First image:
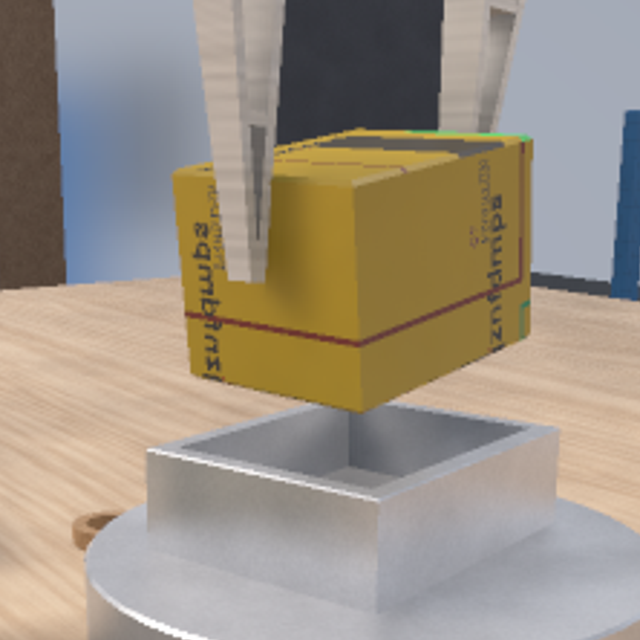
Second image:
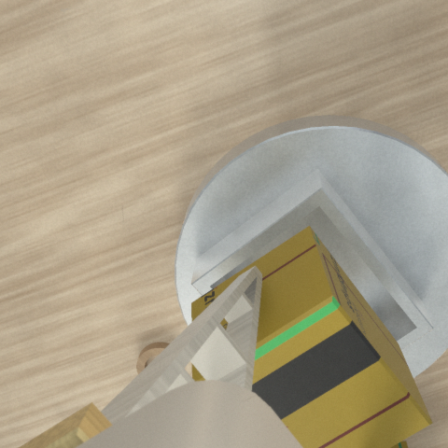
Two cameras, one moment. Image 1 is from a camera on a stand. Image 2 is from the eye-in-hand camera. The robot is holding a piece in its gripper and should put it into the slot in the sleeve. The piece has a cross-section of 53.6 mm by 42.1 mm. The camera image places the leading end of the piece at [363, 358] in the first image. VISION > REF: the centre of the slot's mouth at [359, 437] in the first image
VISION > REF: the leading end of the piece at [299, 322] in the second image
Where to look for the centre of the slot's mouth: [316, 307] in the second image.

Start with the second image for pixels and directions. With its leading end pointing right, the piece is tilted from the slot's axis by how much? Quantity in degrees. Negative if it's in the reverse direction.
-4.6

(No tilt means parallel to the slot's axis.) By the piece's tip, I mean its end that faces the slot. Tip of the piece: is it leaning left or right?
Left.

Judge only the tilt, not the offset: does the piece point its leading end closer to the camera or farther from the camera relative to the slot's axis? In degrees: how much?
5.8° closer

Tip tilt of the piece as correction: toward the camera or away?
As correction, the tip should be tilted 5.8° away from the camera.

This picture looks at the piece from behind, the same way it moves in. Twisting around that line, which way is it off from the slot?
Clockwise.

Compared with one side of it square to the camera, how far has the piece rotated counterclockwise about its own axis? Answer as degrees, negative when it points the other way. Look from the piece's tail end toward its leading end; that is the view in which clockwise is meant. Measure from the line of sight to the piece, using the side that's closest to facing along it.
+22.3

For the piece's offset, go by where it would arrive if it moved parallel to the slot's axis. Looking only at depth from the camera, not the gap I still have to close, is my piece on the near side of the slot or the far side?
It's on the near side.

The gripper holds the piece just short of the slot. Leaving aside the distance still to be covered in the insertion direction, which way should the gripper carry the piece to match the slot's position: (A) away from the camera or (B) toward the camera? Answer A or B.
A

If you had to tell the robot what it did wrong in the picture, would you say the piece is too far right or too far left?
I'd say it's too far left.

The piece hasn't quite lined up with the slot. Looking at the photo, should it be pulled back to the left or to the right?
It should be pulled back to the right.
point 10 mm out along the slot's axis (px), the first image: [360, 386]
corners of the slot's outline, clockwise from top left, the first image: [177, 447], [349, 398], [530, 427], [371, 489]
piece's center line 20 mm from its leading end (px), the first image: [359, 256]
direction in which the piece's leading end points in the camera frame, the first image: [0.07, 0.92, 0.38]
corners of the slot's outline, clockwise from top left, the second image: [209, 286], [319, 206], [417, 327], [313, 396]
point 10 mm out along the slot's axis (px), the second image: [318, 322]
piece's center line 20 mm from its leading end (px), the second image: [308, 361]
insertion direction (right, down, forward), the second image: [-0.07, -0.42, 0.90]
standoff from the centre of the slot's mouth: 14 mm
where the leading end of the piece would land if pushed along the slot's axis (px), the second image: [297, 301]
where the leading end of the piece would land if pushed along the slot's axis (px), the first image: [361, 429]
